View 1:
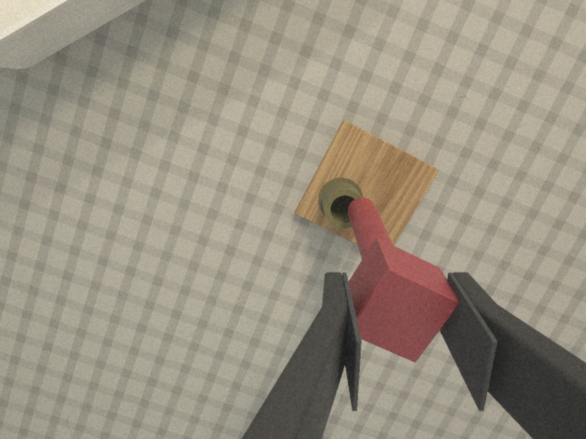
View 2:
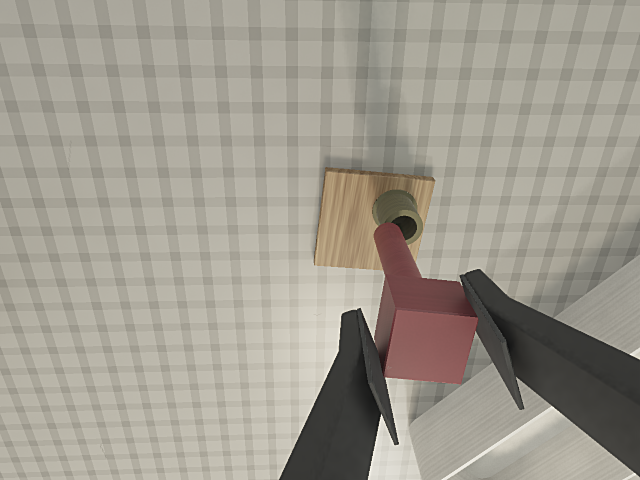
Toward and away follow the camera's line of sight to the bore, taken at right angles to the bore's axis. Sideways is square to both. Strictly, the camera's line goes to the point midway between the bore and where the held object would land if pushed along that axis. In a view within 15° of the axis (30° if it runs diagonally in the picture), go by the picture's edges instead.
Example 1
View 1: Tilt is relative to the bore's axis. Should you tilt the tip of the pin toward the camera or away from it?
away
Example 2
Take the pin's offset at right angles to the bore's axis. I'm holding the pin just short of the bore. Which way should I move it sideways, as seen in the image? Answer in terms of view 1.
Left.
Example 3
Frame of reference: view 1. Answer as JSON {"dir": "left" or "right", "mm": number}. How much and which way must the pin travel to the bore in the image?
{"dir": "left", "mm": 7}
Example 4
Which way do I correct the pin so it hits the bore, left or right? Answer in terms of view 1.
left
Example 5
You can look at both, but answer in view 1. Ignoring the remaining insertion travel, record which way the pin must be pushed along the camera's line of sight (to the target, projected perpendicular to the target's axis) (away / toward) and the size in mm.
Toward, 4 mm
